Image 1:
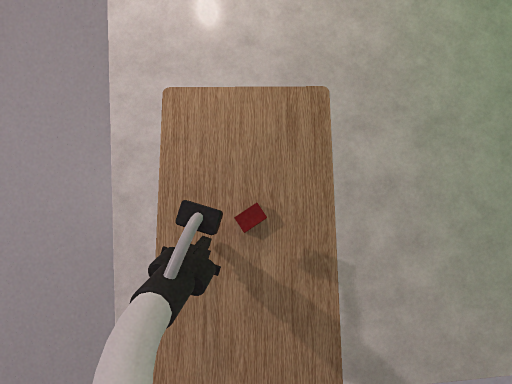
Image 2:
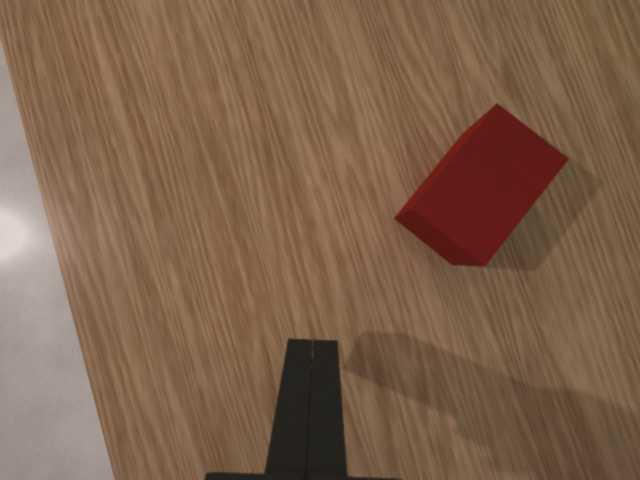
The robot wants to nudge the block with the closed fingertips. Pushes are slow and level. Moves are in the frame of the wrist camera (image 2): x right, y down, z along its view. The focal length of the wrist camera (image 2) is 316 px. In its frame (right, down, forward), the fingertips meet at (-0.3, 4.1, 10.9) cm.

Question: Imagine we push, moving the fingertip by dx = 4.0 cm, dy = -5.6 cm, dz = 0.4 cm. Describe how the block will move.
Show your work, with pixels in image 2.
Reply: The push goes from (312, 359) to (424, 197).
In image 2, it goes mostly up.
The center of mass is at (472, 191). Projected to the push's height, it's at (480, 188).
The push's line passes left of the center of mass.
Pushing up, left of the center of mass, turns it clockwise.
Answer: It slides, and turns clockwise by about 20° (seen from above).

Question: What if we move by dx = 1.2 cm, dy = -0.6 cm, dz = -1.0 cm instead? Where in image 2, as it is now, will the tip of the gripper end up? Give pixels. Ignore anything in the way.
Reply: (349, 350)
